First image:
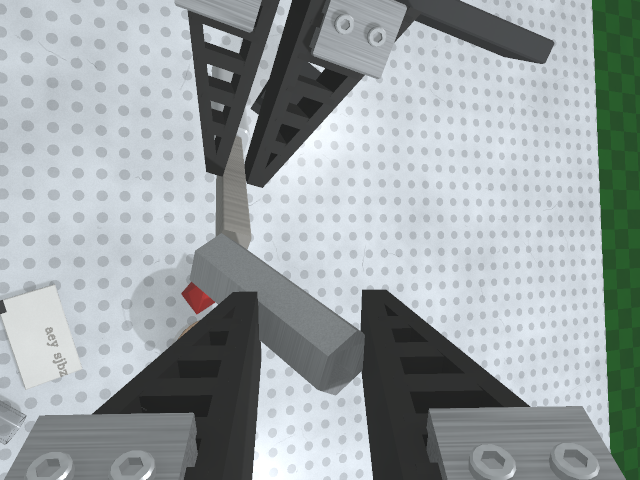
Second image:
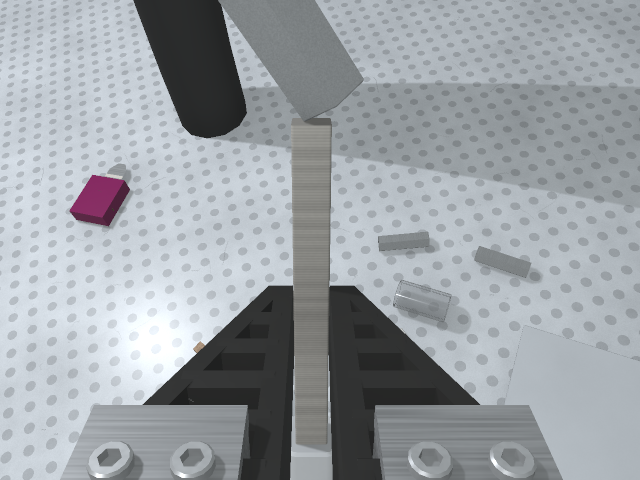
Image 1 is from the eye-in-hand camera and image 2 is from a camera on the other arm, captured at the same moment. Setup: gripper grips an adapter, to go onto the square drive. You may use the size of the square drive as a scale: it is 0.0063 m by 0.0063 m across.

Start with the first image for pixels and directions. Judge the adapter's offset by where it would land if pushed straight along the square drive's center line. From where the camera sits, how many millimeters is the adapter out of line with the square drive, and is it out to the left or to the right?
4 mm, to the left
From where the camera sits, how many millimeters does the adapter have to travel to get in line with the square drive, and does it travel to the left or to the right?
4 mm, to the right
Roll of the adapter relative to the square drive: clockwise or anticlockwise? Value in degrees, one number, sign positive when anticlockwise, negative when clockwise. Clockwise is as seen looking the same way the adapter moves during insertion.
4
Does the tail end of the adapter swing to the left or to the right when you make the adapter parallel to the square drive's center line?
Left
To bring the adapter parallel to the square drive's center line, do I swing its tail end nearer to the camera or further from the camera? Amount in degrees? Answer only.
Nearer, 3 degrees
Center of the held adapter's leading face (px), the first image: [214, 261]
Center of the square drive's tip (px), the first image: [233, 245]
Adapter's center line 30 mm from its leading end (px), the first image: [313, 338]
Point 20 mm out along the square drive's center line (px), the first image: [235, 300]
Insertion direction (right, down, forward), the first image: [-0.14, -0.49, 0.86]
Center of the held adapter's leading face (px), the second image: [331, 96]
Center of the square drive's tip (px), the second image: [311, 121]
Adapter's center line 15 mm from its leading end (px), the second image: [277, 15]
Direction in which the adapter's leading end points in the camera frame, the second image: [0.56, 0.71, 0.43]
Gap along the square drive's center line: 3 mm
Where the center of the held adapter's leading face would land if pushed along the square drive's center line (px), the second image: [331, 118]
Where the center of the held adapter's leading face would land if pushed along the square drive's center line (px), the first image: [214, 252]
